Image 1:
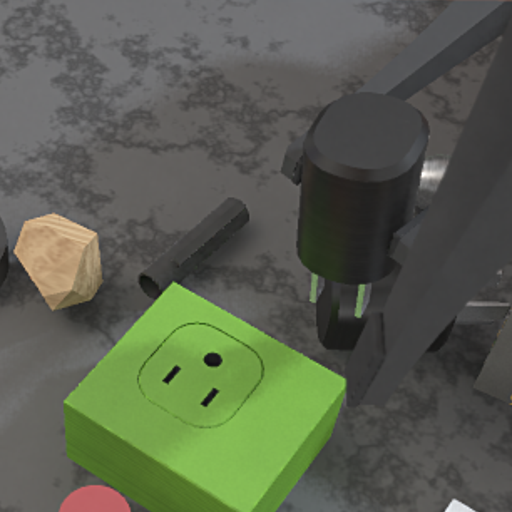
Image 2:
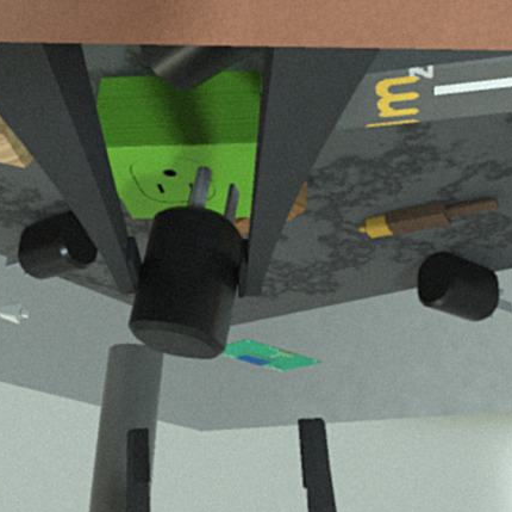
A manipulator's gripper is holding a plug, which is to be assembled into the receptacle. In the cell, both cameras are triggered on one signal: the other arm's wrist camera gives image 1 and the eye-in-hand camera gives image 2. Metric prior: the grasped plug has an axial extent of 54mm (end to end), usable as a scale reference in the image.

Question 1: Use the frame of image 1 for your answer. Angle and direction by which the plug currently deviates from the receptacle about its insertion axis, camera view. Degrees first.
8° counterclockwise
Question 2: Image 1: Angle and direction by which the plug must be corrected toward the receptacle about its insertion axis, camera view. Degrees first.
8° clockwise
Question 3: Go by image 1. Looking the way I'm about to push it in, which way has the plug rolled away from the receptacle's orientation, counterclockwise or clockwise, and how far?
Counterclockwise, 8°.
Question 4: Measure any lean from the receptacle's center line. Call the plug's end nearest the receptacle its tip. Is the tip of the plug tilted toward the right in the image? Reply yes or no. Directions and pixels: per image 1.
yes
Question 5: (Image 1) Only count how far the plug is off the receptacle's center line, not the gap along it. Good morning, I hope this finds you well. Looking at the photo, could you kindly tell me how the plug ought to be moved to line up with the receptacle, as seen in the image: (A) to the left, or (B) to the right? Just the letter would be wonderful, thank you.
A
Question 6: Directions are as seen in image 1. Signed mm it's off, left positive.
-33.8 mm
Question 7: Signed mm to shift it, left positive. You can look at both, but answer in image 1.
33.8 mm
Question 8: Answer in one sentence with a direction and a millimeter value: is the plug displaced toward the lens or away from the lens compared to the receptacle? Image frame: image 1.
It is displaced 23.0 mm away from the lens.
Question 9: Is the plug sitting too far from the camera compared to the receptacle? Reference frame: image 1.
Yes
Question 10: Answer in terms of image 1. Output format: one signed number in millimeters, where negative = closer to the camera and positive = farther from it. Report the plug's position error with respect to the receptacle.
23.0
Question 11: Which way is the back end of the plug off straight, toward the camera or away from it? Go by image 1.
Away from the camera, by 2°.
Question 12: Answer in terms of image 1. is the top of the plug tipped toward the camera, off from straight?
no
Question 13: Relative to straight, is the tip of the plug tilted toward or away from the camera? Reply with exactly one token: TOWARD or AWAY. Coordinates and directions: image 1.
TOWARD
